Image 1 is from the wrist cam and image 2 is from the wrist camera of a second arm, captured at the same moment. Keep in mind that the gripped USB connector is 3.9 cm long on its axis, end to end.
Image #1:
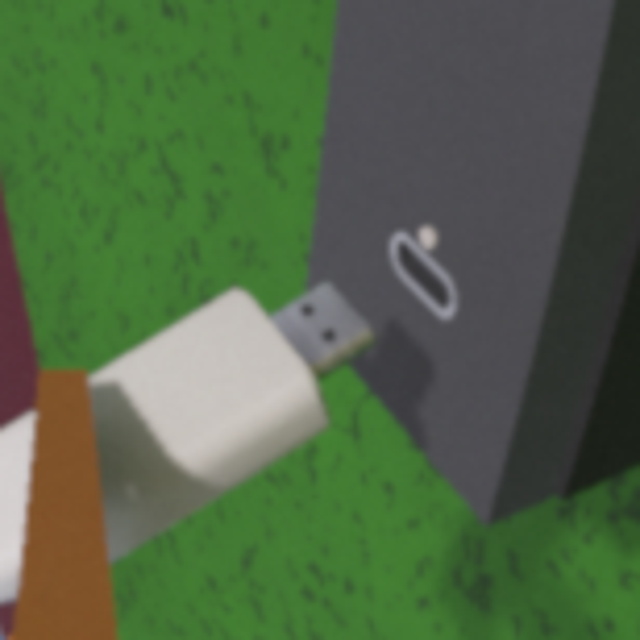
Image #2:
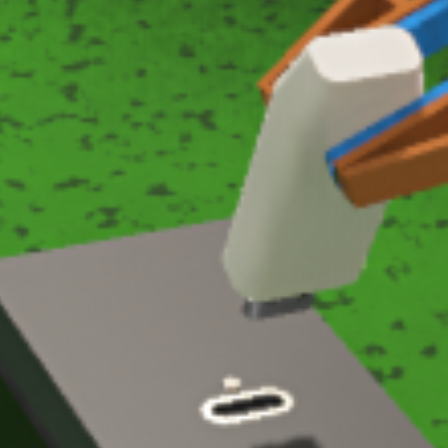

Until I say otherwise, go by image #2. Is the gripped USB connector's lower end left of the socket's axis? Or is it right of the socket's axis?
right
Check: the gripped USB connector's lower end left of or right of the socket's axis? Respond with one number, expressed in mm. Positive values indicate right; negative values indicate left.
2
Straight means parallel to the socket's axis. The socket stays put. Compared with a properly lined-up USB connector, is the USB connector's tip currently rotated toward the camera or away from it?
The tip is rotated 19° away from the camera.
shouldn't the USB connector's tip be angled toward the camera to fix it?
yes
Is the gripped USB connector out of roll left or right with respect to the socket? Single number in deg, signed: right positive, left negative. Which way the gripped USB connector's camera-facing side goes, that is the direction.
0
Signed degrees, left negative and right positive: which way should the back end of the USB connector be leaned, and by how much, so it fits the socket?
-9°
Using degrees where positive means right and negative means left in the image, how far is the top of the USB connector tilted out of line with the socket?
9°
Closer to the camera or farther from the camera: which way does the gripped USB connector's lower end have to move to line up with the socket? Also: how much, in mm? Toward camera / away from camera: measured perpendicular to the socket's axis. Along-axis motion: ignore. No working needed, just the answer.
4 mm closer
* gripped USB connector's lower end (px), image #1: (352, 311)
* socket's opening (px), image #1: (423, 274)
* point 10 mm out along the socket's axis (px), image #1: (333, 304)
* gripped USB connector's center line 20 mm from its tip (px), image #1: (158, 432)
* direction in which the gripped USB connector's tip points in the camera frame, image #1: [0.86, -0.51, 0.08]
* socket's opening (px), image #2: (247, 406)
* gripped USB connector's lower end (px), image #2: (276, 307)
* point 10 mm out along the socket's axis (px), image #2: (253, 329)
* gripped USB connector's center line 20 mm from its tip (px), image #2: (318, 187)
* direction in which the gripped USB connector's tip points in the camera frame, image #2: [-0.17, 0.47, 0.87]
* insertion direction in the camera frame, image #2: [-0.04, 0.75, 0.66]
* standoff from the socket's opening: 11 mm
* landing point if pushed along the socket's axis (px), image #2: (269, 388)
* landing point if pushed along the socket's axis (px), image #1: (450, 278)
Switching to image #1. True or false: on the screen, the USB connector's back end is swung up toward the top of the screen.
False
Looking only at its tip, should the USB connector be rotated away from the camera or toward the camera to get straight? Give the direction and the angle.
Away from the camera, 16°
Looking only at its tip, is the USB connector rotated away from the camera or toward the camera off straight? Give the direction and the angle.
Toward the camera, 16°
